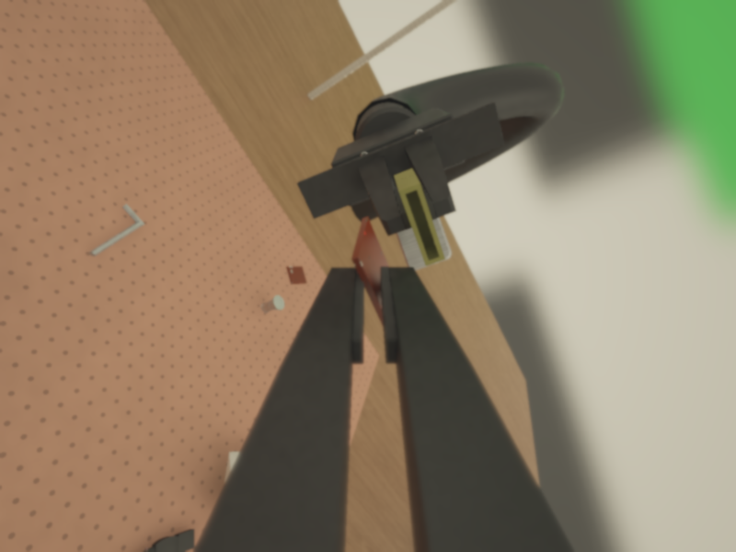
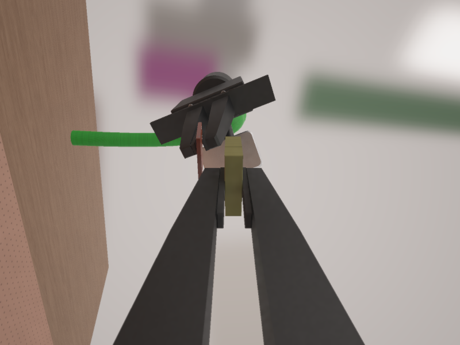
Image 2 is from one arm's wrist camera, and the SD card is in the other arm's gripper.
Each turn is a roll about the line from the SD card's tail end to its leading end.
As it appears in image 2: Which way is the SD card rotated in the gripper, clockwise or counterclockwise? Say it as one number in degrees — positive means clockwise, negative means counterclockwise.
22
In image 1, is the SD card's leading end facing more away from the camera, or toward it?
Away
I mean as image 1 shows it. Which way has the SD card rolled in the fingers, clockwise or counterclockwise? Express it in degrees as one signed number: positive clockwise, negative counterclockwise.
-22
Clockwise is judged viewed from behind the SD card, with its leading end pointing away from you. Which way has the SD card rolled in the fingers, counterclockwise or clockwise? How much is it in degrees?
Counterclockwise, 22°
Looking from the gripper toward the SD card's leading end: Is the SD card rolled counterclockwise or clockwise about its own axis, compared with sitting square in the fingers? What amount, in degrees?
Counterclockwise, 22°
